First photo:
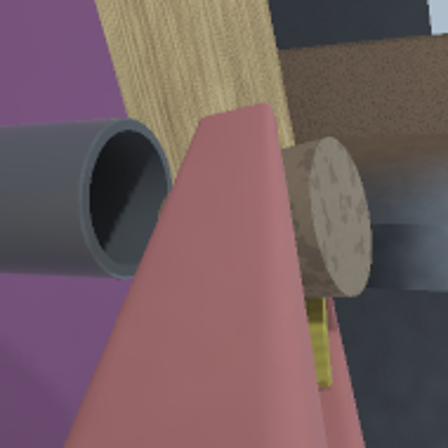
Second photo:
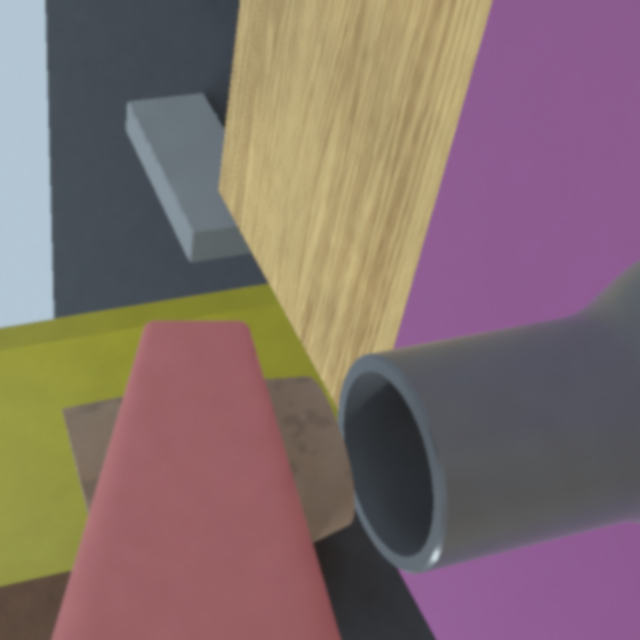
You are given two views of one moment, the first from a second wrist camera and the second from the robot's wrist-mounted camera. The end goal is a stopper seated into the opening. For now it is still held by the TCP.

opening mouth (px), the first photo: (131, 197)
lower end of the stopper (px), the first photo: (187, 239)
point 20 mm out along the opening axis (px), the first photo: (246, 196)
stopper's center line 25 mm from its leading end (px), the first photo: (339, 216)
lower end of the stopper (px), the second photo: (325, 450)
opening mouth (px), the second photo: (384, 463)
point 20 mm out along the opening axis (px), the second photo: (217, 500)
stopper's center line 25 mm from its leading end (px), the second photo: (94, 511)
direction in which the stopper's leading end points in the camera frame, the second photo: [0.96, -0.24, 0.13]
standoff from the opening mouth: 9.0 mm
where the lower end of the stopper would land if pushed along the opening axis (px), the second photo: (402, 434)
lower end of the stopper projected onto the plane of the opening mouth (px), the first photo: (138, 238)
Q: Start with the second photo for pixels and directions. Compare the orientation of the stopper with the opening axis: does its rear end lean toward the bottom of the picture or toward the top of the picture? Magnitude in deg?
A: down, 3°
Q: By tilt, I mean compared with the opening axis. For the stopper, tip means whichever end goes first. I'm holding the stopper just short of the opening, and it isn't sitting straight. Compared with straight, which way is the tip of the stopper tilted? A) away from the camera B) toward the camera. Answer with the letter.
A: B
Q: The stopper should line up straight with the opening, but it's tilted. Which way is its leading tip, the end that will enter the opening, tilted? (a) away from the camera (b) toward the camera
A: b
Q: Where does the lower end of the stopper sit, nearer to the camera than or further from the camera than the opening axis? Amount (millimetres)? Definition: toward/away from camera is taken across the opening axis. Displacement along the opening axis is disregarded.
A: nearer, 6.1 mm
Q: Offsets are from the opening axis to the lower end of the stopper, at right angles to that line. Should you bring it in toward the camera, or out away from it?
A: Out away from it
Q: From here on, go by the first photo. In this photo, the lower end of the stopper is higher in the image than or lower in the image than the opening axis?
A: lower
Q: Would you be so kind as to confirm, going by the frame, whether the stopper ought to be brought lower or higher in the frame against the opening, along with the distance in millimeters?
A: Higher, 6.4 mm
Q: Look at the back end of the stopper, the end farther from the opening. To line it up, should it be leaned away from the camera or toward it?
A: Away
